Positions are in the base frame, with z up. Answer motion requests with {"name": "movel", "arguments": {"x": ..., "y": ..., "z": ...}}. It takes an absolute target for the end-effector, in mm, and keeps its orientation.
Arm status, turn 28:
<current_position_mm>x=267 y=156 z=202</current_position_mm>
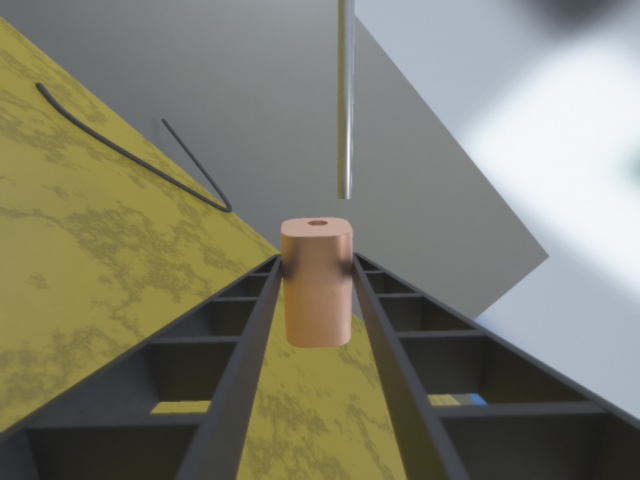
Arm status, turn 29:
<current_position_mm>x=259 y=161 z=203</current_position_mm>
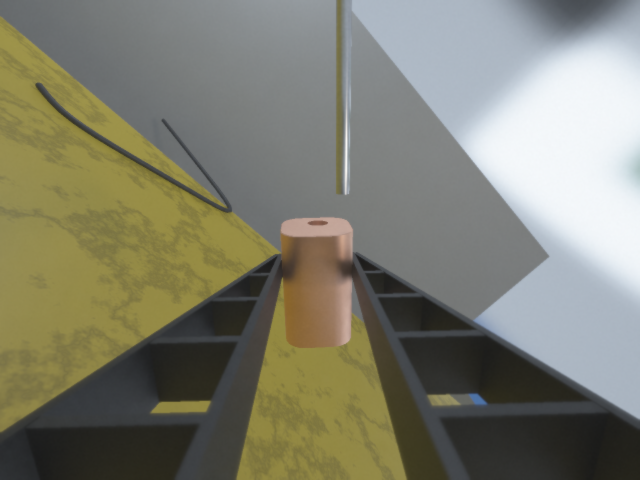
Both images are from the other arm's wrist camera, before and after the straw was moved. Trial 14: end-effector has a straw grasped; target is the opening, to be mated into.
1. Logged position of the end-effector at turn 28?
x=267 y=156 z=202
